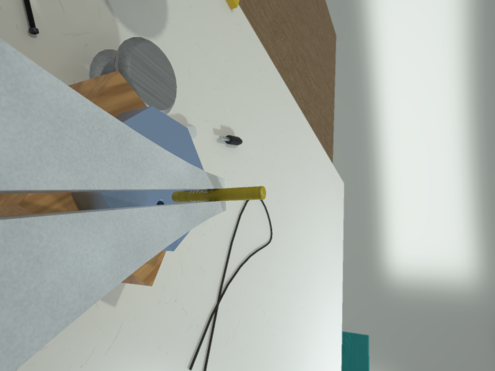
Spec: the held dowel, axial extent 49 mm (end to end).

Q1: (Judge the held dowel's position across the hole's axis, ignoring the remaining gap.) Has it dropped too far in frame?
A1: No
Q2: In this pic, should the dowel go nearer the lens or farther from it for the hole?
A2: Farther
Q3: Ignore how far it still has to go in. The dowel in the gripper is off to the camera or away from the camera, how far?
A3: To the camera, 4.3 mm.
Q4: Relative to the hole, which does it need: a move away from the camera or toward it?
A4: away
